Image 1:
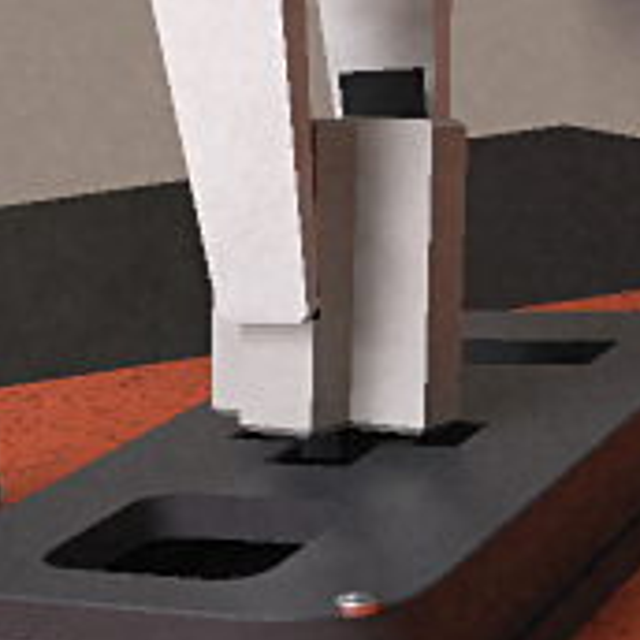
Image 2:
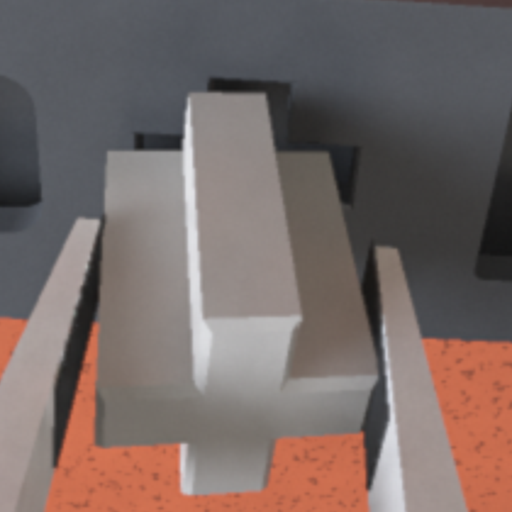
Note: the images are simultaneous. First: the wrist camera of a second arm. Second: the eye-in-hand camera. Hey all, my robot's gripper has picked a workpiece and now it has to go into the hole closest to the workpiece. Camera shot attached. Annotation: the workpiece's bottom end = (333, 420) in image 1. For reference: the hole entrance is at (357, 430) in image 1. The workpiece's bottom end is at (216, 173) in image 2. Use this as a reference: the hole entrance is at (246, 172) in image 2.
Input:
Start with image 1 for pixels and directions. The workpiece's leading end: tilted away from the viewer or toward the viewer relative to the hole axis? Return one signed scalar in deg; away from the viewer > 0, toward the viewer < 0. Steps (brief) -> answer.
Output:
If it were straight, the workpiece would be seen about 76° from end-on
It's seen about 82° from end-on
Its back end leans 82 - 76 = 6° away from the viewer, so its leading end points toward the viewer
So: -6

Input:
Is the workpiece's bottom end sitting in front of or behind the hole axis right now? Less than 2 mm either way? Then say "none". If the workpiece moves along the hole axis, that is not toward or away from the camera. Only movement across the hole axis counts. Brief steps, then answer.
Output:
Image 1: leading end at (333, 420), hole at (357, 430)
Image 2: leading end at (216, 173), hole at (246, 172)
Let g be the gap along the axis, d the offset away from image 1's camera, and s the offset to the right in image 1
s ≈ -3.5 mm
In image 1 it looks 1.8 mm out along the axis: 0.97 g + 0.25 d = 1.8
In image 2 it looks -4.9 mm across the axis (right is positive): 0.89 d + 0.45 s = -4.9
Solving: g = 2.8 mm, d = -3.7 mm
So: in front

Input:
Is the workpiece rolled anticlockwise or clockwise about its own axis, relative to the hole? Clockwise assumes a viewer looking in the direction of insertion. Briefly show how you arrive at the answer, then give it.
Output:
Across its leading end, its midline runs from (237, 411) to (434, 430)
Matched to the hole, that would run from (235, 411) to (436, 430)
So it's rolled about 3° clockwise
So: clockwise

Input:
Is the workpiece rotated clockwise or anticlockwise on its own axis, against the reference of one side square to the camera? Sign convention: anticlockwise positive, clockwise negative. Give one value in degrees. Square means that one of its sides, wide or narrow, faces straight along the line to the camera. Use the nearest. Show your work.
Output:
Across its leading end, its midline runs from (237, 411) to (434, 430)
Square to the camera, that would run from (222, 418) to (444, 423)
So it's rolled about 28° clockwise
So: -28

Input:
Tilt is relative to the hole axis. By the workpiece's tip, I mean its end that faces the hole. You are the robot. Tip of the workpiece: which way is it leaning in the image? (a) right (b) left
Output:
b

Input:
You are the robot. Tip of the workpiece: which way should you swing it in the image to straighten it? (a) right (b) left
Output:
a
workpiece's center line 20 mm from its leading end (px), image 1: (335, 289)
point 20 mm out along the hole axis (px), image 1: (345, 303)
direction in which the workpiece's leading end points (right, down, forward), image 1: [-0.01, 0.99, 0.12]
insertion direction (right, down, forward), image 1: [0.11, 0.97, 0.21]
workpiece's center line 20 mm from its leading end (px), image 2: (224, 265)
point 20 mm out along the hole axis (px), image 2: (239, 255)
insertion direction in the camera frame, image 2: [-0.02, -0.50, 0.87]
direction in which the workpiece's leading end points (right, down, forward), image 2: [-0.16, -0.55, 0.82]
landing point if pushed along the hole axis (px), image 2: (218, 163)
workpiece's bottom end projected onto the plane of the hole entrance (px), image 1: (334, 438)
